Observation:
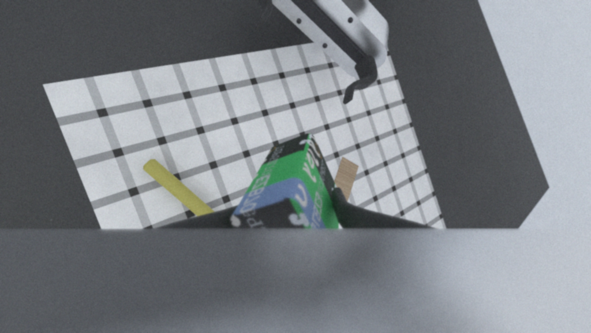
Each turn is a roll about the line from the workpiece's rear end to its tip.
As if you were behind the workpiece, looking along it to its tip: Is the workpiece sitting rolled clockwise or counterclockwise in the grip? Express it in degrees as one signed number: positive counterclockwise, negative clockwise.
25
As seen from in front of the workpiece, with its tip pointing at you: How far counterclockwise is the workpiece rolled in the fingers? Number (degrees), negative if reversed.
-25
